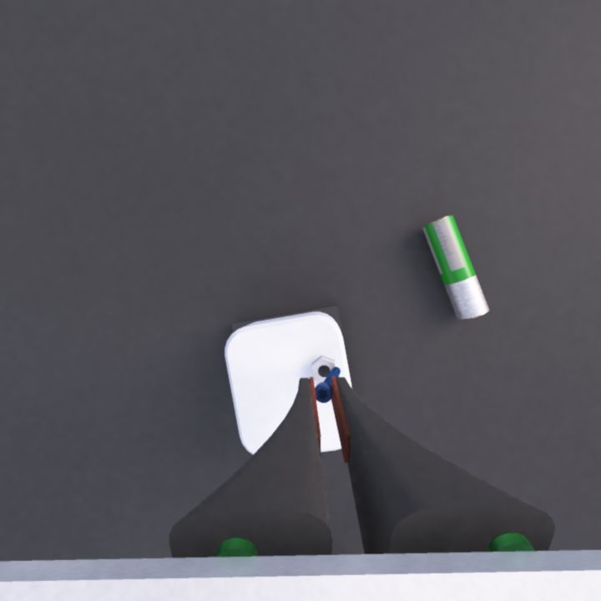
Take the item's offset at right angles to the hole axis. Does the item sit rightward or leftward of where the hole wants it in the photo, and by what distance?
Rightward, 5.2 mm
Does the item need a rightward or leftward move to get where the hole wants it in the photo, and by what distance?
Leftward, 5.2 mm
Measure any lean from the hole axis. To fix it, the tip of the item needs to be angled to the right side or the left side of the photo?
It needs to be angled to the left side.
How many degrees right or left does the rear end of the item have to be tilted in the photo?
11° right.
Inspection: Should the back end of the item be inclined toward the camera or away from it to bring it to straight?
The back end should be inclined 3° away from the camera.
